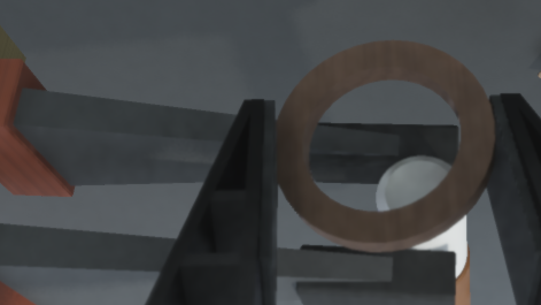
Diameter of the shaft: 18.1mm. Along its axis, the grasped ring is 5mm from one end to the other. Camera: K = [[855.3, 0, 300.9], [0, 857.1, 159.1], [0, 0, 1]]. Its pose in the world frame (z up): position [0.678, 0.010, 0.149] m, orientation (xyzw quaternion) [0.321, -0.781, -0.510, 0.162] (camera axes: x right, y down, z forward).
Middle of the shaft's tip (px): (420, 192)
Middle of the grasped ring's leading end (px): (384, 148)
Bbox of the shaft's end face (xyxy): [385, 160, 455, 225]
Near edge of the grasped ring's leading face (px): (400, 250)
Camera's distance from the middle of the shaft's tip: 17.3 cm
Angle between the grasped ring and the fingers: 68°
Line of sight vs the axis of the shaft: 23°
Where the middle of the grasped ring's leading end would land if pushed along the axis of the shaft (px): (390, 175)

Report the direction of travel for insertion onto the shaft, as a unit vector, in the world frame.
[-0.79, 0.61, -0.01]

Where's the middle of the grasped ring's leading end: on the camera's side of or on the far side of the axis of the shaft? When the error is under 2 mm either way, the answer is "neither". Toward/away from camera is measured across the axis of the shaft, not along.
Far side

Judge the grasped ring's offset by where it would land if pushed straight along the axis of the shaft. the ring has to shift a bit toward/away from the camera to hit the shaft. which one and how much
toward, 5 mm

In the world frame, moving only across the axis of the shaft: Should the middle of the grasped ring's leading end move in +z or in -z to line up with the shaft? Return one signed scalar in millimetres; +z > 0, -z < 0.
4

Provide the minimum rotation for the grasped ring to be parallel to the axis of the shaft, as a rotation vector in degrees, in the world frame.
[0, 0, -5]

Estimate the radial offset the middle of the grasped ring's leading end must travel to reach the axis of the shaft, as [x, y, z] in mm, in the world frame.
[-3.8, -4.8, 3.7]
